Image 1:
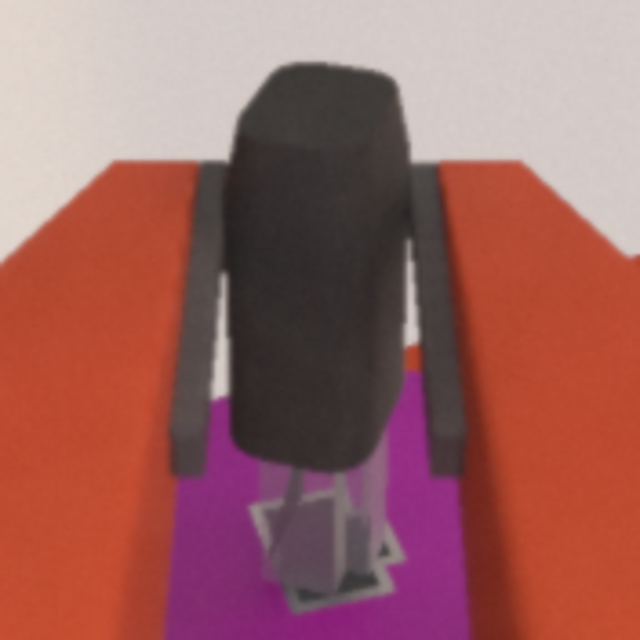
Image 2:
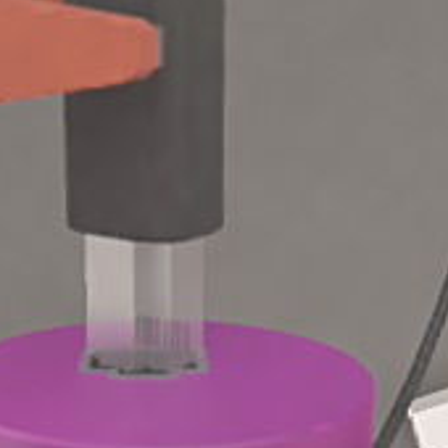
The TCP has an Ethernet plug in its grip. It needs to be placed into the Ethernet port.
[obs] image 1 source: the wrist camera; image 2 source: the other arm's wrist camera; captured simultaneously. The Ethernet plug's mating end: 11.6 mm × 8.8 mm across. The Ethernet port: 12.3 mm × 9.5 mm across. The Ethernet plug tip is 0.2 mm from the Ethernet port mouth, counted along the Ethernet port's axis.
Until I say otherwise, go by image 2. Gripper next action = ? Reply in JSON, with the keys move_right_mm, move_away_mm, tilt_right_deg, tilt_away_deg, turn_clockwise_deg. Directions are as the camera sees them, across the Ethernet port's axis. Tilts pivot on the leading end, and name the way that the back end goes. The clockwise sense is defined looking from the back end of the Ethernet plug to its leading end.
{"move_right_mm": -0.1, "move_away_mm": -0.1, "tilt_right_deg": 0, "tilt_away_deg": 0, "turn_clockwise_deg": -35}
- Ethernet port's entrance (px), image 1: (319, 547)
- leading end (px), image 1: (318, 545)
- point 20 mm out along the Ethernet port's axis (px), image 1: (320, 366)
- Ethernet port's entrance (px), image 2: (143, 360)
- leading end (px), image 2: (144, 358)
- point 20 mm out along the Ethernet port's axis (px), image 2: (143, 186)
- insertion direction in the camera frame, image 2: [0.00, 0.96, 0.29]
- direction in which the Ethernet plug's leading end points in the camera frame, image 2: [0.00, 0.96, 0.29]
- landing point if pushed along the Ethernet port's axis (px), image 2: (144, 359)
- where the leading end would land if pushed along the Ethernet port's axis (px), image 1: (318, 547)

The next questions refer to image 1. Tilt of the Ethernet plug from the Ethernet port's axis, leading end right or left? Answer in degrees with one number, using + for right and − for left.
0

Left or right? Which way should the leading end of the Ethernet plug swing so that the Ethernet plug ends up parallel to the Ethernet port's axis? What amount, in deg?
0°
